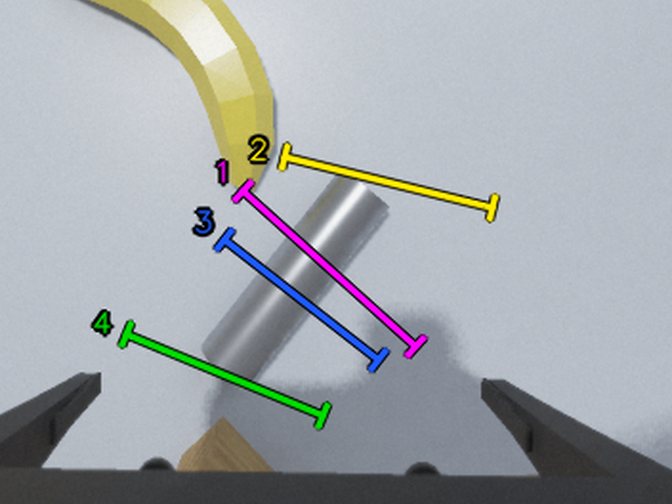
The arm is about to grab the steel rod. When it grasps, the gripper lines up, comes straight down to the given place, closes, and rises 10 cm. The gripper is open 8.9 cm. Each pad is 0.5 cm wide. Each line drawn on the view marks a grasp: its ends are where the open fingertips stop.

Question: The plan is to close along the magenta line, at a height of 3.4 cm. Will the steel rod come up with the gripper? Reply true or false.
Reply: false
